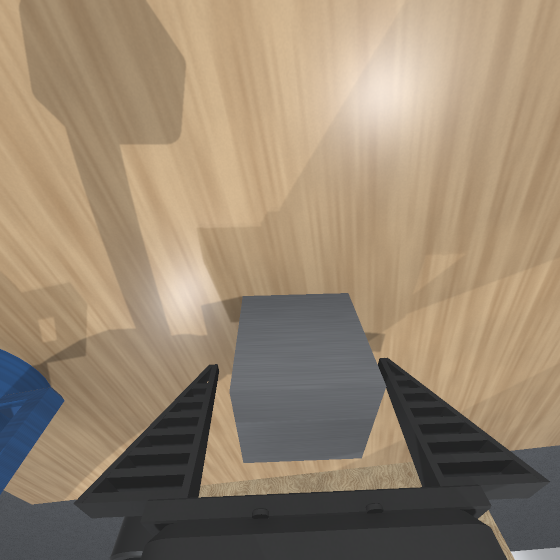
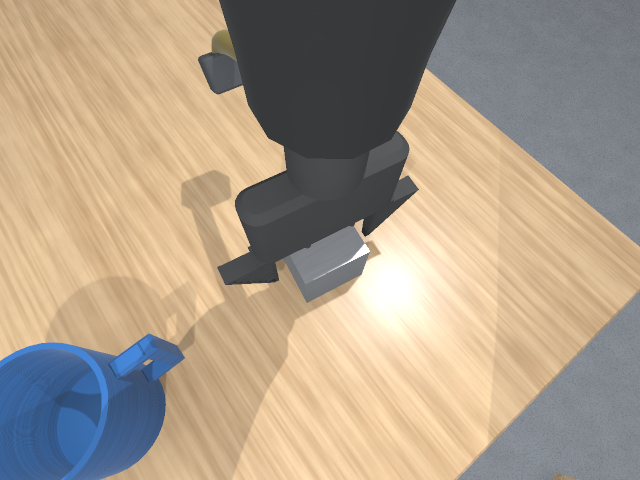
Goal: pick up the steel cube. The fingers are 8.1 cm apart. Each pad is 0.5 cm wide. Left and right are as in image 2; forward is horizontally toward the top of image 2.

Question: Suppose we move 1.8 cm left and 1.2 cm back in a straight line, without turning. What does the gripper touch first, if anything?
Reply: The steel cube
